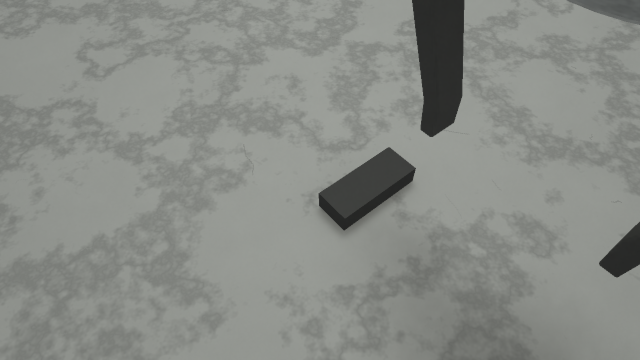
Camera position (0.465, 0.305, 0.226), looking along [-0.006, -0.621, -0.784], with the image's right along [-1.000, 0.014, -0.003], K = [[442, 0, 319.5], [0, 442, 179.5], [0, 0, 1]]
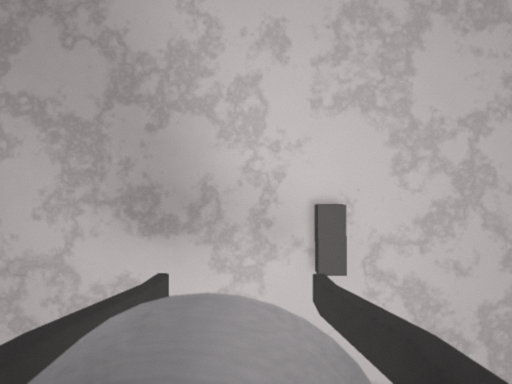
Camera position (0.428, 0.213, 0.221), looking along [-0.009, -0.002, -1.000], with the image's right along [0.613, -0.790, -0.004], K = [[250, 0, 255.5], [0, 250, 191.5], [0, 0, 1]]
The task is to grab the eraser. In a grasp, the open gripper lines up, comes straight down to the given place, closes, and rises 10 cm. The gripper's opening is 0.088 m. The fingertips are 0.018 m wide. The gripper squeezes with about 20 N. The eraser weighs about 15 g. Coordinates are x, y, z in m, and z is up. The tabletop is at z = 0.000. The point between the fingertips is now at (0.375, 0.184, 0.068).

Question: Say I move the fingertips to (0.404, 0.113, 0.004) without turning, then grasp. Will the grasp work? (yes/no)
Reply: no
